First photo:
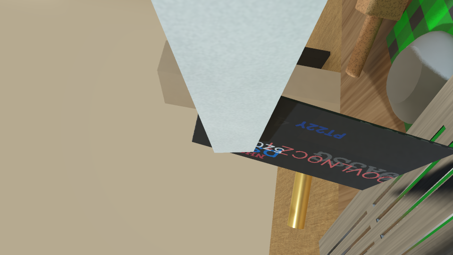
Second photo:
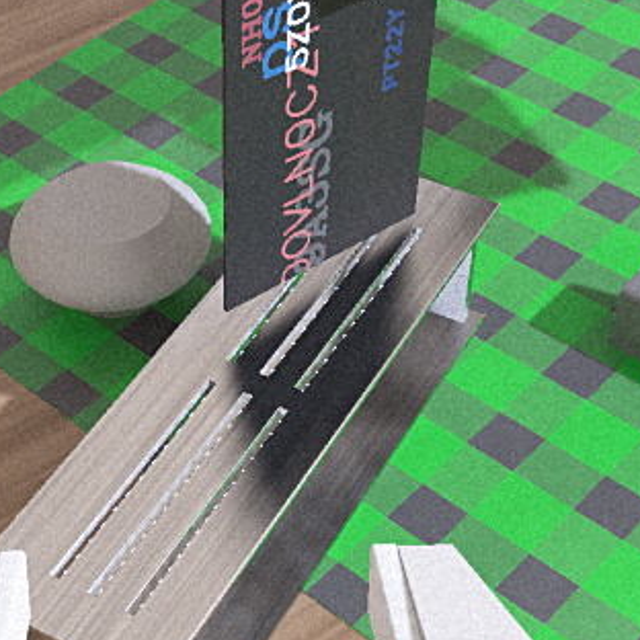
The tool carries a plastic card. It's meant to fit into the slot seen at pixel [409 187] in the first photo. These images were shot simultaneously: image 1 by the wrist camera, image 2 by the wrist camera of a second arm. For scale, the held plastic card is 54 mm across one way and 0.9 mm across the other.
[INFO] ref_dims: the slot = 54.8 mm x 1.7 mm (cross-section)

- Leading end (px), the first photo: (401, 173)
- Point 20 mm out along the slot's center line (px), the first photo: (361, 179)
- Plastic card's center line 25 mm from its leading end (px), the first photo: (344, 157)
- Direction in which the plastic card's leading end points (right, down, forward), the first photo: [0.96, 0.28, 0.07]
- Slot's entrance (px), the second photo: (328, 291)
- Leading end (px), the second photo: (323, 260)
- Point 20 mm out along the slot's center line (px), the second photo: (330, 217)
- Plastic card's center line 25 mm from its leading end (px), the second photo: (328, 156)
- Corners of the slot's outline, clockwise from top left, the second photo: (382, 217), (388, 219), (269, 373), (262, 370)
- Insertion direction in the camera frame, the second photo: [0.05, 0.64, 0.77]
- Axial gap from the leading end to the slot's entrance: 4 mm
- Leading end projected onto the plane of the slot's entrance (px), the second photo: (323, 275)
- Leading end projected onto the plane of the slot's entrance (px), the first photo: (411, 175)

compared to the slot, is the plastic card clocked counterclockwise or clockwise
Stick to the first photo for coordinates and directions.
clockwise

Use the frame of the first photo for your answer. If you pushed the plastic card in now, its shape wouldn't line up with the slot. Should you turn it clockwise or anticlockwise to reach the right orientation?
Turn it anticlockwise.

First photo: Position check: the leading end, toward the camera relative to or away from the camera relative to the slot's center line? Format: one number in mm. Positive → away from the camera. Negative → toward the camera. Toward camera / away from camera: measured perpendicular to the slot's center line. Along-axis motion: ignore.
-1

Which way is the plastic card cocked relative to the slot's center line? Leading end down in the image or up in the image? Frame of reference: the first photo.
Down

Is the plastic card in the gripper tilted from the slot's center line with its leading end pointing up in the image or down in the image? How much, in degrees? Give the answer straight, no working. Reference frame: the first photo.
5.6° down

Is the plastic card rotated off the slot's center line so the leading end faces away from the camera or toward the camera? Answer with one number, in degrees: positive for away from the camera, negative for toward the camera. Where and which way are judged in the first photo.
3.7

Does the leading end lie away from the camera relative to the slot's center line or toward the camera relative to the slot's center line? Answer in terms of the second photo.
Away

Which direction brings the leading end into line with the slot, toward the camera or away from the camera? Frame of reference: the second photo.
Toward
